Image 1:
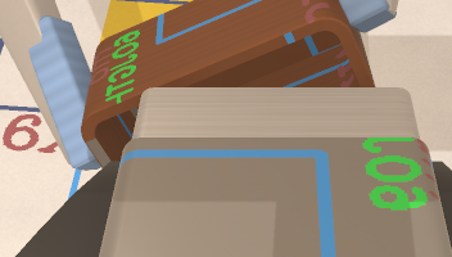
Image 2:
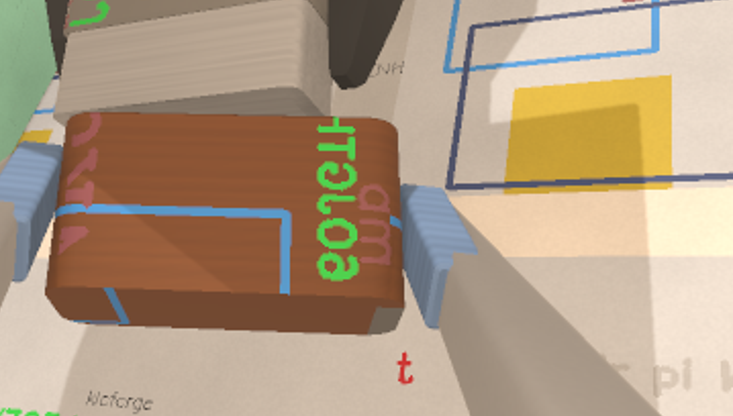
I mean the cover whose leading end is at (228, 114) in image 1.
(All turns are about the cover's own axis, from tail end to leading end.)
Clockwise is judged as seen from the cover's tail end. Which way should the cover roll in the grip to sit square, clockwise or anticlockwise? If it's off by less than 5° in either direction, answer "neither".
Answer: clockwise

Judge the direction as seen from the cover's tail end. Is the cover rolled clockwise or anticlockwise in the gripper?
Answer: anticlockwise

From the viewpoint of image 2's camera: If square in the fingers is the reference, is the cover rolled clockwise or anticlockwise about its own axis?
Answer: anticlockwise

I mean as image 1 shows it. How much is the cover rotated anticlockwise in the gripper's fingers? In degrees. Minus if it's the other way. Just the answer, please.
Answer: -7
